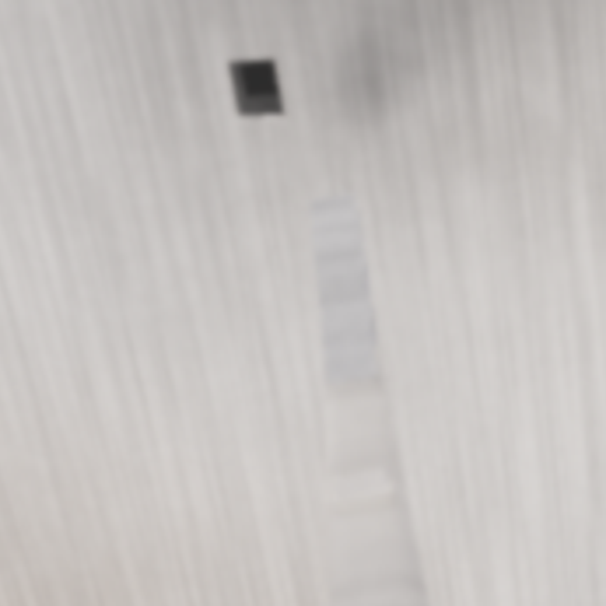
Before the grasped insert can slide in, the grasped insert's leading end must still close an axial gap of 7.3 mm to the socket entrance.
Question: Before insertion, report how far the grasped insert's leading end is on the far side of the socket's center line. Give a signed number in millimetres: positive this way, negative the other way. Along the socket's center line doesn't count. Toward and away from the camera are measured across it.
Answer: 2.8
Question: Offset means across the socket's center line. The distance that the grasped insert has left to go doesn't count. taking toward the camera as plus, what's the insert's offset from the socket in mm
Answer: -2.8 mm
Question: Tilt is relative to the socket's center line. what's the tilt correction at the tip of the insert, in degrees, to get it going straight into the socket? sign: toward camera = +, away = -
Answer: -11°
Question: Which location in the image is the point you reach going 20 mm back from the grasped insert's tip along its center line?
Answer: (367, 493)
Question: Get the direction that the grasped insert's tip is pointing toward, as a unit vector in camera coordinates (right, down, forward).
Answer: [-0.18, -0.69, 0.70]
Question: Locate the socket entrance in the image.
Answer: (256, 89)
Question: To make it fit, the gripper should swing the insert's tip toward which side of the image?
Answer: Right
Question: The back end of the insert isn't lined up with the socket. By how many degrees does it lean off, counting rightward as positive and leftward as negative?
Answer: +14°
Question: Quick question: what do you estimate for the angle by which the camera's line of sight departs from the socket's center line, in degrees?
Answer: 29 deg
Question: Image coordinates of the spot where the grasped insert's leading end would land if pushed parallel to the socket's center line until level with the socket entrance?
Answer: (349, 155)
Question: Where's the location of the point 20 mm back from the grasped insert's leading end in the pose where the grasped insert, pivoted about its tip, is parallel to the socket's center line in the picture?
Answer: (290, 430)
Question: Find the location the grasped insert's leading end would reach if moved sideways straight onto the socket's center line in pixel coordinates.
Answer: (237, 148)
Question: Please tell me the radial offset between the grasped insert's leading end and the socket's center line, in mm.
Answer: 7.1 mm
